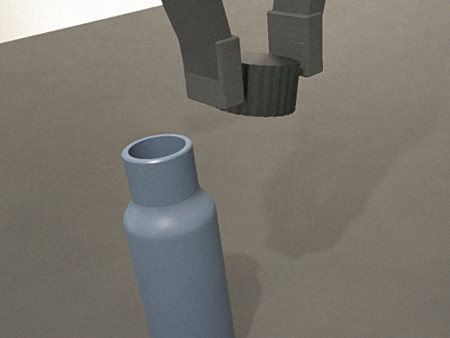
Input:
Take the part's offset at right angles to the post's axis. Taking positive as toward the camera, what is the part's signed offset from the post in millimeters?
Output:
-12.9 mm

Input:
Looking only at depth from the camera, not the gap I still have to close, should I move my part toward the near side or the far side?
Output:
Toward the near side.

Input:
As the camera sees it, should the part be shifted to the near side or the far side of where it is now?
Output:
the near side

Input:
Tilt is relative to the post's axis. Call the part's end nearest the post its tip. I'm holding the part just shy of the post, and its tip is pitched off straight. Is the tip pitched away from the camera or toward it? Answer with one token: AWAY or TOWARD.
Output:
TOWARD

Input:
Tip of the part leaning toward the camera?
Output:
Yes

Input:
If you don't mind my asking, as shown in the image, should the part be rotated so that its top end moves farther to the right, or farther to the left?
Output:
Its top end should move 11° farther to the left.

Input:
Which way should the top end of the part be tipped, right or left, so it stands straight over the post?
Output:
It should be tipped left.

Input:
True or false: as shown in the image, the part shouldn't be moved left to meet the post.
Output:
False

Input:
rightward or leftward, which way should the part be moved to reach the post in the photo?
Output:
leftward

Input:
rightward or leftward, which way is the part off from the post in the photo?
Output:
rightward
